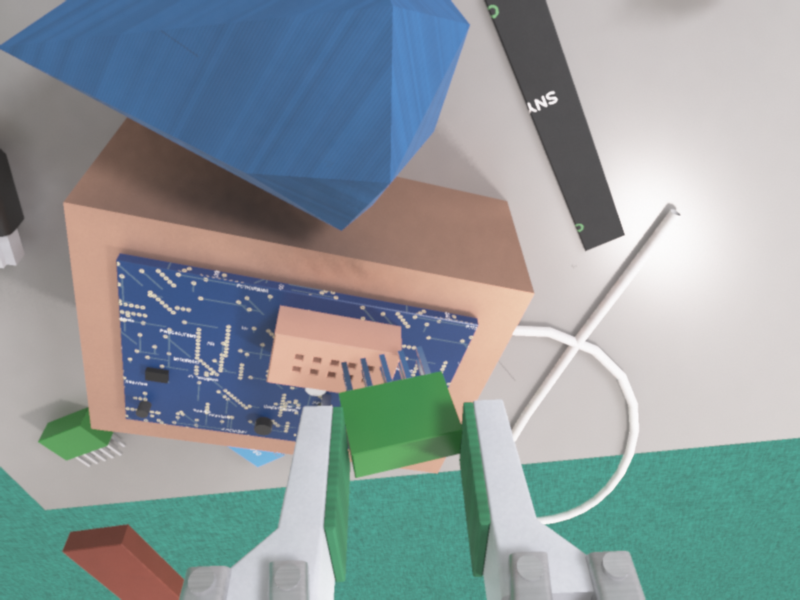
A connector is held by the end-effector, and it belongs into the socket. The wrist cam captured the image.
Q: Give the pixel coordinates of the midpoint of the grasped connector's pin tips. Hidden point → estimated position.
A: (382,361)
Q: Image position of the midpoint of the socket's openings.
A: (332,369)
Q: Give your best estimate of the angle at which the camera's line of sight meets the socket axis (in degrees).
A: 48.0°
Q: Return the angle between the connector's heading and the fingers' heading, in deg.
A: 13.5°
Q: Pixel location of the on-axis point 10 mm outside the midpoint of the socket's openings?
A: (330,396)
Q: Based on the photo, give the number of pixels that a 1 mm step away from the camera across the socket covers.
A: 2.4
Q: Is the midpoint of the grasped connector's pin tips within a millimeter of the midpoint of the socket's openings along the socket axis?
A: no
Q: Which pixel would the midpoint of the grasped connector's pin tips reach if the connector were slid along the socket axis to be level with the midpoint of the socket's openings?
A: (382,344)
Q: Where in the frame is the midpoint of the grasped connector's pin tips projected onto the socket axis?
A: (331,386)
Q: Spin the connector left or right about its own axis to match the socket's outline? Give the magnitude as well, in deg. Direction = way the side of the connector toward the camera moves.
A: right, 16.2°
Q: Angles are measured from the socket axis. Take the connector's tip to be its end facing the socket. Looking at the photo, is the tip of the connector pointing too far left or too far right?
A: It's pointing too far left.
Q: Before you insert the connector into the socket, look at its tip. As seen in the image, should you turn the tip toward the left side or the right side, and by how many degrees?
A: The right side, 12.9 degrees
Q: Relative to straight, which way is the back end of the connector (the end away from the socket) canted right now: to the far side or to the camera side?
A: Far side
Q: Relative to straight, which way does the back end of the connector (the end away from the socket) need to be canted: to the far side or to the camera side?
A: Camera side
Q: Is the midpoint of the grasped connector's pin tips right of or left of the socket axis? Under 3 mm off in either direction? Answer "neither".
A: right
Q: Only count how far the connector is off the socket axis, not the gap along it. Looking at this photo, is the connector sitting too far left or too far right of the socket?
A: It's sitting too far right.
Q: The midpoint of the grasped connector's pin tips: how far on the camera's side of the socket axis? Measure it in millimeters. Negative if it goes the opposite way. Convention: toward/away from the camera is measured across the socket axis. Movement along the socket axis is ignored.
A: 11
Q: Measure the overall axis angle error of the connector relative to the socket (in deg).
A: 13.4°
